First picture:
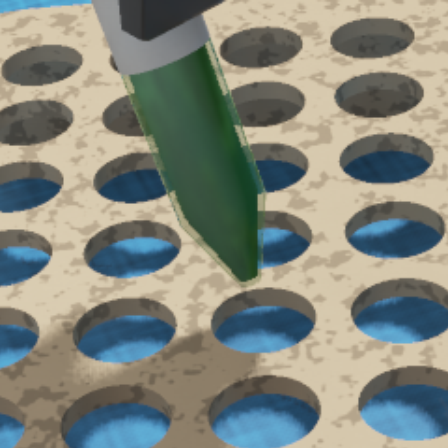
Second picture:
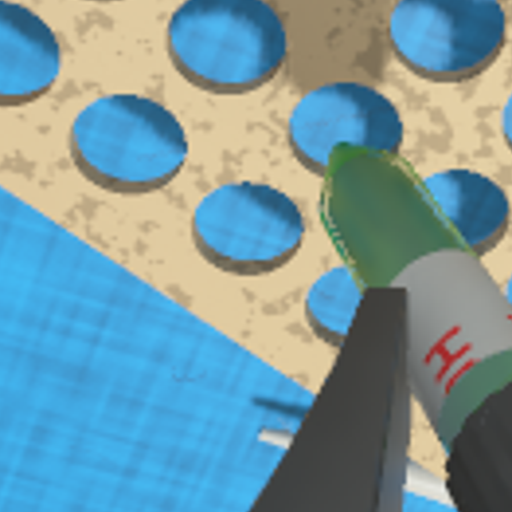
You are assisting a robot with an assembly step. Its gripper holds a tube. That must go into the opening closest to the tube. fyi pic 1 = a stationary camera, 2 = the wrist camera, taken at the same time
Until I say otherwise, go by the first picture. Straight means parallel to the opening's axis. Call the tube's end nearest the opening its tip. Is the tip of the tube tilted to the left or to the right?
The tip is tilted to the right.

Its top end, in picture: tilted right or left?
left

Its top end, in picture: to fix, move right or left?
right

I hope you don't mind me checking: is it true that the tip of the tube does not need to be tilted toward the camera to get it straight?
Yes

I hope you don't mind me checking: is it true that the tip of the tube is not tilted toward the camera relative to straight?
No

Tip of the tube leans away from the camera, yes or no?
No

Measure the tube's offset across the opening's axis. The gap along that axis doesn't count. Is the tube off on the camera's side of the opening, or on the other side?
the camera's side

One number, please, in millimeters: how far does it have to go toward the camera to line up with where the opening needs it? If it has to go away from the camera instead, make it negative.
-1 mm

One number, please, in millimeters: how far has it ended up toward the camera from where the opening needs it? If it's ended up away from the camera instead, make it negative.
+1 mm

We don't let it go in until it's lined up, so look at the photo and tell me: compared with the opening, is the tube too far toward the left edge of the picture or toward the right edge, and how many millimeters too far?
Toward the left edge, 1 mm

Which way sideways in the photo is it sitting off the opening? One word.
left

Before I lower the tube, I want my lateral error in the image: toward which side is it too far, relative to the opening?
The left.
